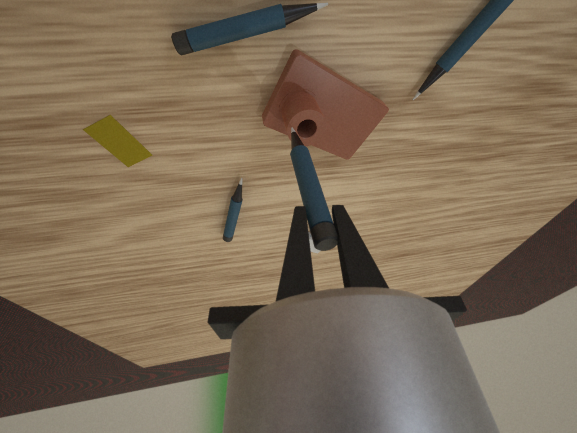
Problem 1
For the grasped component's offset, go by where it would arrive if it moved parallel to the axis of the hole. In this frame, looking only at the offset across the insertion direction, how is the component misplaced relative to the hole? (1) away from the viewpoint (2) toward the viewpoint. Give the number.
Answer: 2
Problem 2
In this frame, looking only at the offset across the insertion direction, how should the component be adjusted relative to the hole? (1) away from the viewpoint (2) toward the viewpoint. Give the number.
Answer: 1
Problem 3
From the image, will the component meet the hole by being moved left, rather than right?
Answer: No
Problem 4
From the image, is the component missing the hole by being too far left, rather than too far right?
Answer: Yes
